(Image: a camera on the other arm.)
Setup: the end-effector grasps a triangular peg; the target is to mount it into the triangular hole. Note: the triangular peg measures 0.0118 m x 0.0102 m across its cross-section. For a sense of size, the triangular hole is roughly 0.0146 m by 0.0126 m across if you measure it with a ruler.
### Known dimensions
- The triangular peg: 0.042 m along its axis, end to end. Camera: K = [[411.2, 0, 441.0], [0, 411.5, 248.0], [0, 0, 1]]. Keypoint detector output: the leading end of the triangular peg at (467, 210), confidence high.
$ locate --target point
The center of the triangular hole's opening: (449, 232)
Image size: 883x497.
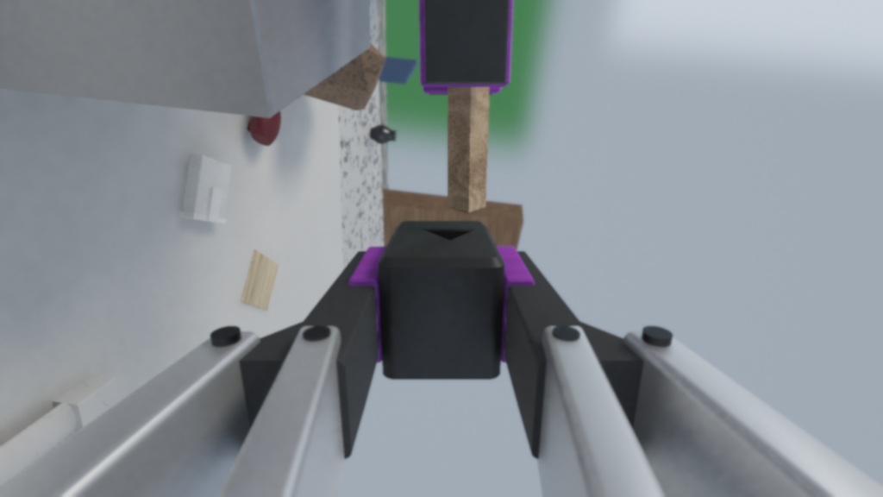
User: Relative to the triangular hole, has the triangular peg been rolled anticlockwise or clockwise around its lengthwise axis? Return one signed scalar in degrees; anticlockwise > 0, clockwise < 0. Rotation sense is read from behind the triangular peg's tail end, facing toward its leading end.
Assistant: 0

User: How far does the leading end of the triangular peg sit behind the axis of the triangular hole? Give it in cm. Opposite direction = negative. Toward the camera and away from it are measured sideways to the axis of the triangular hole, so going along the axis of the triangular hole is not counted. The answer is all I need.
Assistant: 0.65
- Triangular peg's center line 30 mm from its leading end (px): (469, 104)
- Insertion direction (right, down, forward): [0.00, 0.97, 0.26]
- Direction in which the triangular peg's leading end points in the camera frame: [0.00, 0.97, 0.26]
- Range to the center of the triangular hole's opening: 11.9 cm
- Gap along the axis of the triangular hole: 0.55 cm
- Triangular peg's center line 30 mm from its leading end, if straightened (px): (469, 104)
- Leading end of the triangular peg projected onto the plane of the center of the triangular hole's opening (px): (467, 228)
